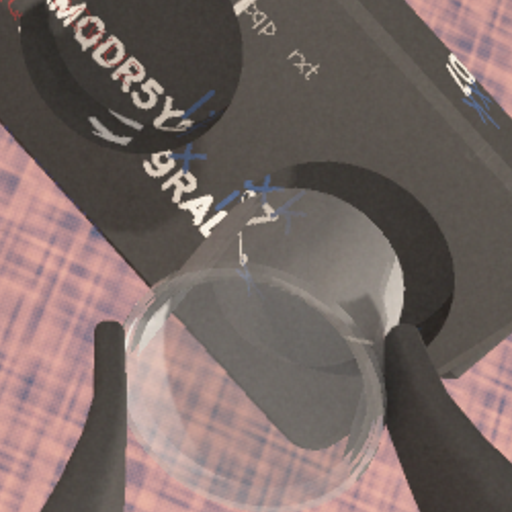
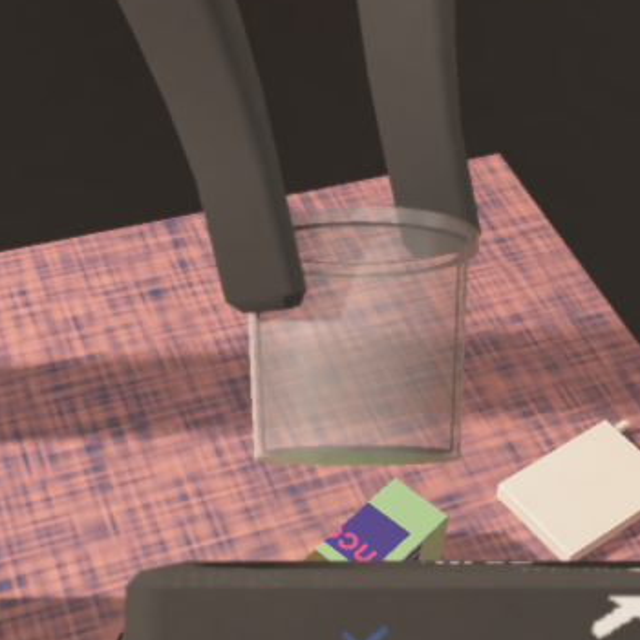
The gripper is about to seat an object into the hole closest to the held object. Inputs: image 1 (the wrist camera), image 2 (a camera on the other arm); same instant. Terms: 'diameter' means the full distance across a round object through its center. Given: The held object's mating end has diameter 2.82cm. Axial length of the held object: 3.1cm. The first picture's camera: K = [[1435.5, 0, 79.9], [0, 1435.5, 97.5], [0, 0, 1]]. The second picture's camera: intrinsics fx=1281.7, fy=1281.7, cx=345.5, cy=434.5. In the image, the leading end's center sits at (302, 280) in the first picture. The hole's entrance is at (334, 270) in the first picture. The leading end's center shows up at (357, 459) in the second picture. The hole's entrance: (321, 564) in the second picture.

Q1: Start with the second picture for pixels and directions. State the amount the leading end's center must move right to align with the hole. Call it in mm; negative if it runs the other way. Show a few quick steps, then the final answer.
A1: Leading end at (357, 459), hole at (321, 564)
Gap along the axis ≈ 14.4 mm
Pushed straight in, it lands at (357, 565)
Its miss has a component of 35.6 px right
Scale that way ≈ 7.28 px/mm
Offset = 35.6 / 7.28 = 4.9 mm
Answer: -4.9
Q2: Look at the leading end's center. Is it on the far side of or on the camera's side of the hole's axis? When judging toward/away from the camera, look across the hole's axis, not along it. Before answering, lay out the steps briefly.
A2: The second picture: leading end at (357, 459), hole at (321, 564)
The first picture: leading end at (302, 280), hole at (334, 270)
Let g be the gap along the axis, d the offset away from the second picture's camera, and s the offset to the right in the second picture
s ≈ 4.9 mm
In the second picture it looks 14.4 mm out along the axis: 1.0 g + 0.03 d = 14.4
In the first picture it looks 3.1 mm out along the axis: 0.48 g + 0.79 d - 0.37 s = 3.1
Solving: g = 14.5 mm, d = -2.6 mm
Answer: camera's side
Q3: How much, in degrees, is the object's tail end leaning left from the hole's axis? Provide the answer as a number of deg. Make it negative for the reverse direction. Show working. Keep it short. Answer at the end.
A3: Leading end at (357, 459)
30 mm back along its center line: (356, 244)
If it were straight, that would be at (357, 243)
The difference has a component of 0.4 px left
At about 7.19 px/mm, that's 0.4 / 7.19 = 0.1 mm
Its tail end leans asin(0.1 / 30) = 0° that way
Answer: 0
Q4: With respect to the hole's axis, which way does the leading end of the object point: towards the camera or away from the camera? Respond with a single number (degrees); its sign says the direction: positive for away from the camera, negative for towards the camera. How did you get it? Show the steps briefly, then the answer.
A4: Leading end at (357, 459)
30 mm back along its center line: (356, 244)
If it were straight, that would be at (357, 243)
The difference has a component of 0.6 px away from the camera
At about 1.58 px/mm, that's 0.6 / 1.58 = 0.4 mm
Its tail end leans asin(0.4 / 30) = 1° that way, so its leading end points towards the camera
Answer: -1
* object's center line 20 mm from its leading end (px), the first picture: (266, 350)
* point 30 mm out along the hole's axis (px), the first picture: (287, 369)
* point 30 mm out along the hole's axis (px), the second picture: (322, 349)
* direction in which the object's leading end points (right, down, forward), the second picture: [0.00, 1.00, -0.08]
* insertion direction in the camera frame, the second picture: [0.00, 1.00, -0.07]
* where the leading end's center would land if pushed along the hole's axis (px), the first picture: (324, 237)
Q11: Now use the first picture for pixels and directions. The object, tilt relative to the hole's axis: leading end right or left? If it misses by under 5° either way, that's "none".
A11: none
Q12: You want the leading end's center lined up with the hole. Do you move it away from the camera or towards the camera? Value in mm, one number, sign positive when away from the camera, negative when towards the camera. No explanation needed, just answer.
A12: +4.3
